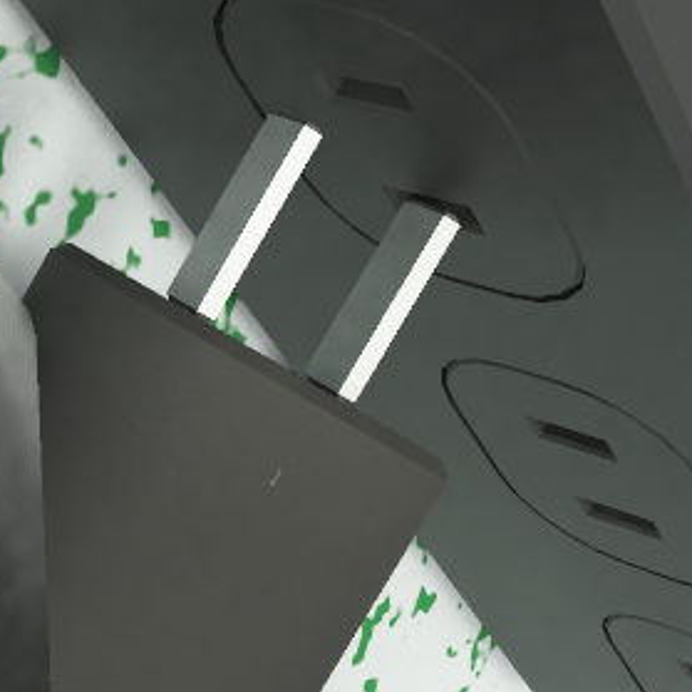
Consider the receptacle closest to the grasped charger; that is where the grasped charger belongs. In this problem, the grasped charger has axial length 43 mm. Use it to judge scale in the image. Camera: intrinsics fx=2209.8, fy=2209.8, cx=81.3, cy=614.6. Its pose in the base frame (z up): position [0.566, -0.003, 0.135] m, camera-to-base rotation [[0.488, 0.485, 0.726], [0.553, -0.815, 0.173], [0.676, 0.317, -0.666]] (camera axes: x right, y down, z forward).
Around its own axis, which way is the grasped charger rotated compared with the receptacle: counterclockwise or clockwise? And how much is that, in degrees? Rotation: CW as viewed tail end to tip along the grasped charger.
22.1° counterclockwise

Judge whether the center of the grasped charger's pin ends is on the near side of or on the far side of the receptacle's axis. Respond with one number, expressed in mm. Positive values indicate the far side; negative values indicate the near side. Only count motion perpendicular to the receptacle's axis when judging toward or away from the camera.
-0.4

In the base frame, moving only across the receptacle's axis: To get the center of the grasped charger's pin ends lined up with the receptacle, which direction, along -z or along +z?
+z

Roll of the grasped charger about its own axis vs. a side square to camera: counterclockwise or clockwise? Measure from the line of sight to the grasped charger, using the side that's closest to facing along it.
Clockwise

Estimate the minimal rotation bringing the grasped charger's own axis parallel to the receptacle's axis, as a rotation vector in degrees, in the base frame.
[-9, 0, -16]

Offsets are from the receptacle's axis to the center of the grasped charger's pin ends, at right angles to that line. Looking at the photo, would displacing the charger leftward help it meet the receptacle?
No

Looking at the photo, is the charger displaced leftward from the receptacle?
Yes

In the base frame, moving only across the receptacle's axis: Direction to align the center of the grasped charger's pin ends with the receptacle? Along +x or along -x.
+x

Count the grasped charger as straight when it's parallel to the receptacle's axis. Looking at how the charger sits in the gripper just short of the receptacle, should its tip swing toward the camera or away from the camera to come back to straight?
Its tip should swing 18.2° away from the camera.

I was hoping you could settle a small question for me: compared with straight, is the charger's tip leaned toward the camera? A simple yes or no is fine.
Yes

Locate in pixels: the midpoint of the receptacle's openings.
(399, 154)

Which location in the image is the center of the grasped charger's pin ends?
(367, 164)

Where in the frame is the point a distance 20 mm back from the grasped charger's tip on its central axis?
(222, 411)

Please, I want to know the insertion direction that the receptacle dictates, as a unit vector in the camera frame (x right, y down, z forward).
[0.55, -0.82, 0.17]

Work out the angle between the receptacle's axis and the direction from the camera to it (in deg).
65.8

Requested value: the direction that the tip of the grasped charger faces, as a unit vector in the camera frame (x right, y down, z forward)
[0.50, -0.85, -0.14]

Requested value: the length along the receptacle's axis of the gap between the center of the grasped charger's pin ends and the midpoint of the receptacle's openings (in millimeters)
2.1

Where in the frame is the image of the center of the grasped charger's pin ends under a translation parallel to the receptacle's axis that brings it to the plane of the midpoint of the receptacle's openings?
(383, 141)

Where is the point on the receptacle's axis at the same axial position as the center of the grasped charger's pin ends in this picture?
(383, 178)
